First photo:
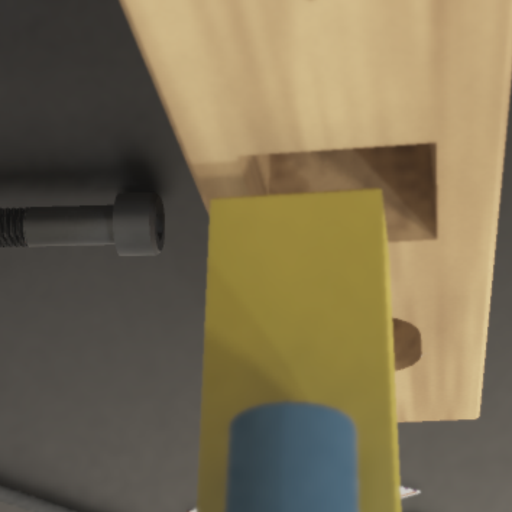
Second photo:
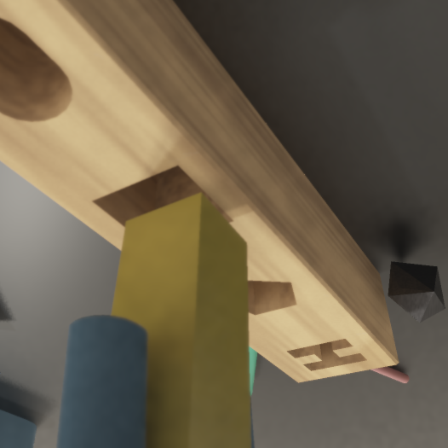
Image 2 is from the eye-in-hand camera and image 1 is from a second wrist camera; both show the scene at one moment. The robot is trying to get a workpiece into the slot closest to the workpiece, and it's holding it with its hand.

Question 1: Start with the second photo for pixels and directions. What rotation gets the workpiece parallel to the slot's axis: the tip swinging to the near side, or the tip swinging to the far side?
near side
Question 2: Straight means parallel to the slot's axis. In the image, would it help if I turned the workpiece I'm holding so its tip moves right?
No
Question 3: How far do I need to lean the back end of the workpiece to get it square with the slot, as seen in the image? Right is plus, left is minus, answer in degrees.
2°
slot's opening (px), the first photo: (344, 200)
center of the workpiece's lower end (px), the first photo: (305, 227)
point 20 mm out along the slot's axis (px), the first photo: (347, 346)
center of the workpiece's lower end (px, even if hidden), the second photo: (187, 230)
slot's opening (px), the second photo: (163, 211)
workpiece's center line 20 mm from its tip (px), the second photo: (181, 309)
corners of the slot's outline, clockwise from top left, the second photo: (91, 201), (178, 164), (234, 221), (152, 249)
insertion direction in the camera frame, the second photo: [0.04, -0.79, 0.62]
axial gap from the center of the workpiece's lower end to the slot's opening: 5 mm
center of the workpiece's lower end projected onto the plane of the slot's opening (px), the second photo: (187, 211)
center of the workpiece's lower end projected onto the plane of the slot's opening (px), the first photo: (305, 191)
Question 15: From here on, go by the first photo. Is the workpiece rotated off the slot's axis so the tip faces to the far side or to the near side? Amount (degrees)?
near side, 4 deg
